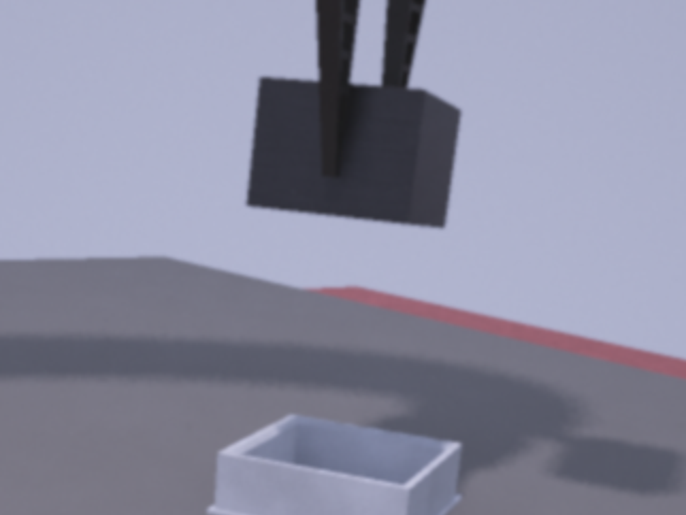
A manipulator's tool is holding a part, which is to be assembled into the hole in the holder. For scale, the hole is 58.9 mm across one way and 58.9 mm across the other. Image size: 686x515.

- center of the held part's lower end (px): (349, 218)
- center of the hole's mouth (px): (345, 448)
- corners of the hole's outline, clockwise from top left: (234, 452), (298, 418), (447, 444), (400, 483)
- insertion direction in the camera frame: [-0.08, 0.95, 0.30]
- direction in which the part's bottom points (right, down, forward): [-0.11, 0.97, 0.22]

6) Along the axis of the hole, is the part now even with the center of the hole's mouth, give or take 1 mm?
no
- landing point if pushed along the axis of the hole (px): (328, 442)

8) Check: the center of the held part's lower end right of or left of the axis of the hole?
left

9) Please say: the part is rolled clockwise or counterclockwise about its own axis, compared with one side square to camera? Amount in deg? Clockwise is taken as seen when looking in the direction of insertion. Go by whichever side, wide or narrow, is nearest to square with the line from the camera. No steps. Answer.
clockwise, 17 degrees

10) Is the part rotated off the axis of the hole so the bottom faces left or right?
left

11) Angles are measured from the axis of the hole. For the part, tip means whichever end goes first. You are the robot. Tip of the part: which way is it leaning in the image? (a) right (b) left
b

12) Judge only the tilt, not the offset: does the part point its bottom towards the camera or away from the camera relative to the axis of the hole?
towards

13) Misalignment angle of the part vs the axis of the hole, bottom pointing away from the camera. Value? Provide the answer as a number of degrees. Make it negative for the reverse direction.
-4

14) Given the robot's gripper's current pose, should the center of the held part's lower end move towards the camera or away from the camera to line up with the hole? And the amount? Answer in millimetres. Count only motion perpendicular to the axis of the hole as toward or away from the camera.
Can't tell exactly from this view: somewhere between 11.0 mm towards and 2.0 mm away. A closer look or another angle would help.
